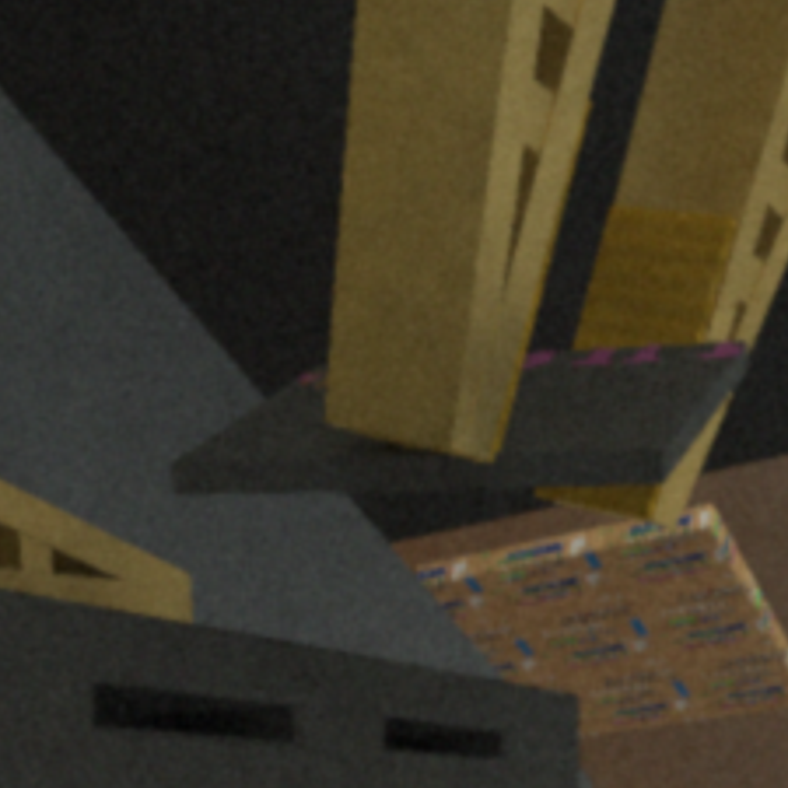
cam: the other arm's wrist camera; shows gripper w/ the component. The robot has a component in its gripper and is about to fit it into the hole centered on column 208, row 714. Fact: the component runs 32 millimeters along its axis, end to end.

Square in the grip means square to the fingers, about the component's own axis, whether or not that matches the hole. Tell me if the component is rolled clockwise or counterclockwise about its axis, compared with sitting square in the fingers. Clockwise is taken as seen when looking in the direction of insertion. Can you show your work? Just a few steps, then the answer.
Across its leading end, its midline runs from (248, 410) to (253, 440)
Square in the fingers, that would run from (251, 410) to (250, 440)
So it's rolled about 28° counterclockwise
So: counterclockwise

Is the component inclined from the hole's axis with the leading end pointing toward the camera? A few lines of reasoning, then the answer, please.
If it were straight, the component would be seen about 58° from end-on
It's seen about 62° from end-on
Its tail end leans 62 - 58 = 4° away from the camera, so its leading end points toward the camera
So: yes

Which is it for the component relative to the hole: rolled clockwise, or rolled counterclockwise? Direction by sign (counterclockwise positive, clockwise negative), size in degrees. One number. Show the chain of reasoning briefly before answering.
Across its leading end, its midline runs from (248, 410) to (253, 440)
Matched to the hole, that would run from (251, 410) to (250, 440)
So it's rolled about 29° counterclockwise
So: 29

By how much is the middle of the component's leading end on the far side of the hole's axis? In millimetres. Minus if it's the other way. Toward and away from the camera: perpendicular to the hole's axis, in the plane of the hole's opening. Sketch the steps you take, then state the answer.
Leading end at (250, 425), hole at (208, 714)
Gap along the axis ≈ 3.3 mm
Pushed straight in, it lands at (211, 432)
Its miss has a component of 40.0 px away from the camera
Scale that way ≈ 7.92 px/mm
Offset = 40.0 / 7.92 = 5.1 mm
So: 5.1

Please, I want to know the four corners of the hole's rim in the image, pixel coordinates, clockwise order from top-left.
(97, 680), (299, 705), (300, 742), (98, 725)

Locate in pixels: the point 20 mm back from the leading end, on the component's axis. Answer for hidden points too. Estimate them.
(524, 413)

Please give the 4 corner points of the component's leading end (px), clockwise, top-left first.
(166, 463), (317, 365), (321, 393), (173, 495)

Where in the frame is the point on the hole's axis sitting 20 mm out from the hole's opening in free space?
(463, 697)

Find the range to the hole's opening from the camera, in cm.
11.3 cm

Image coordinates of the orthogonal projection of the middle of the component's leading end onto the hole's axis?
(247, 711)
